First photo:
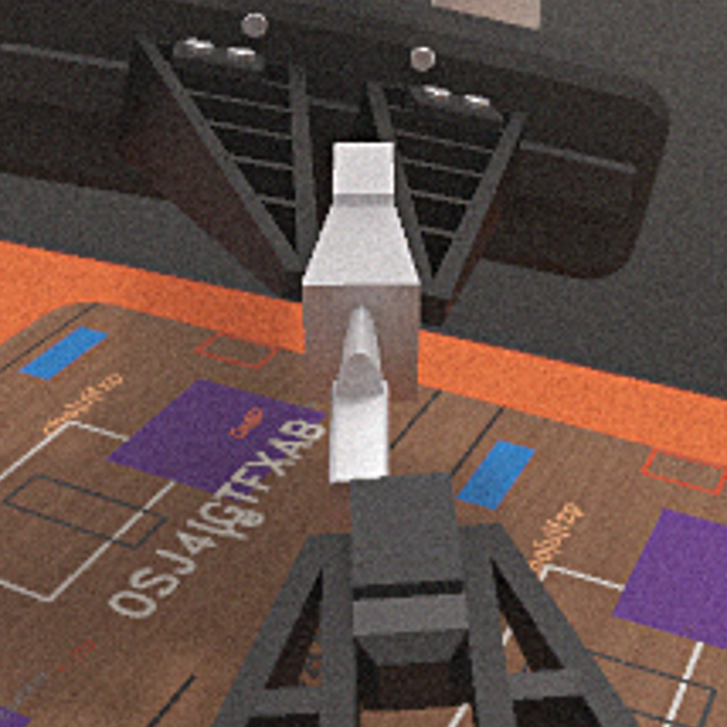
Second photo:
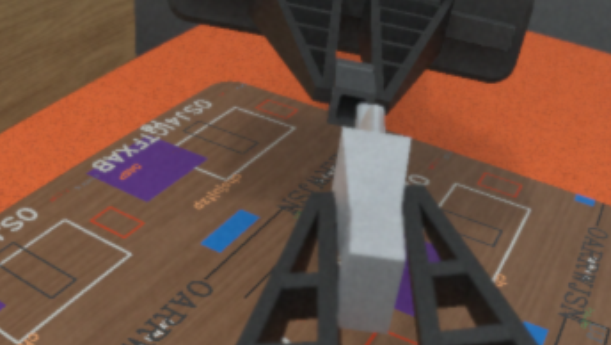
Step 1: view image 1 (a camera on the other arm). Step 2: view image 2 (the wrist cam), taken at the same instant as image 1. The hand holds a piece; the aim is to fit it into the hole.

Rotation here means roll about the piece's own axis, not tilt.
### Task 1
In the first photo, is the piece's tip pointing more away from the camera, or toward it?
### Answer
toward

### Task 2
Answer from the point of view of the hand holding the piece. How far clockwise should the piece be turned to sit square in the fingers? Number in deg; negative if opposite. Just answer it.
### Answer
-14

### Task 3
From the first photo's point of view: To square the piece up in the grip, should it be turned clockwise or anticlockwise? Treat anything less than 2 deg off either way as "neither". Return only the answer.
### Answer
clockwise

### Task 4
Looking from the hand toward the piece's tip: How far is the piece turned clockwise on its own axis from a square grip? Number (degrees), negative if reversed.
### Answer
14
